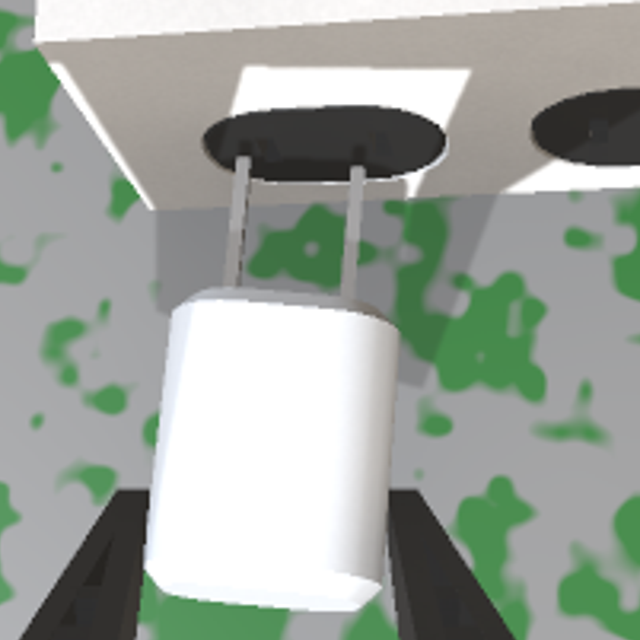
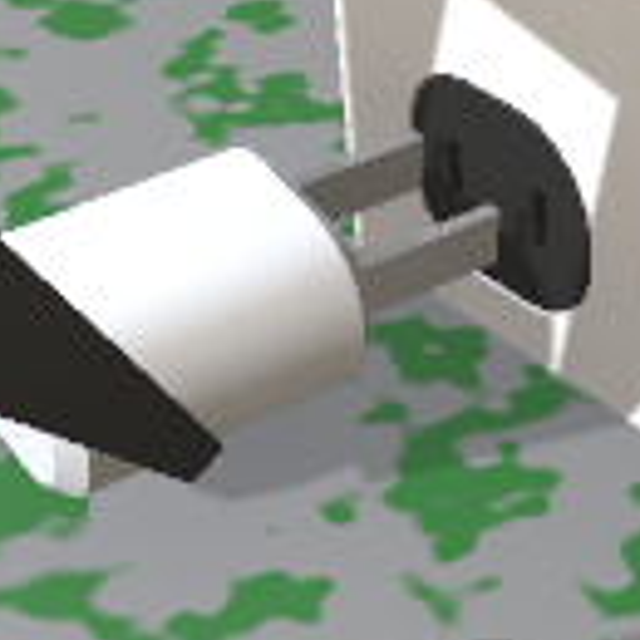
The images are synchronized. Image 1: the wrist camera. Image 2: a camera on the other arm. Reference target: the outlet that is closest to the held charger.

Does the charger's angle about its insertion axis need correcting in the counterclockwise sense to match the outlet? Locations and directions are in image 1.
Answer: Yes.

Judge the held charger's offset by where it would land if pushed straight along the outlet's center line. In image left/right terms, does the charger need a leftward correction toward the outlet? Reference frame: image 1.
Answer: No

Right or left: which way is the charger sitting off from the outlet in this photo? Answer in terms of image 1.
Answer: left

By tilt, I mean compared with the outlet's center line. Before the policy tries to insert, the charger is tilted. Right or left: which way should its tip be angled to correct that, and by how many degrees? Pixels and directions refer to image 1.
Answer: Left, 4.1 degrees

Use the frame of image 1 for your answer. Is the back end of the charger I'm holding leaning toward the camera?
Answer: No.

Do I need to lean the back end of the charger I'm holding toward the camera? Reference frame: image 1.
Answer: Yes.

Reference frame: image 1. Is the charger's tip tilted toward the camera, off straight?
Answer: Yes.
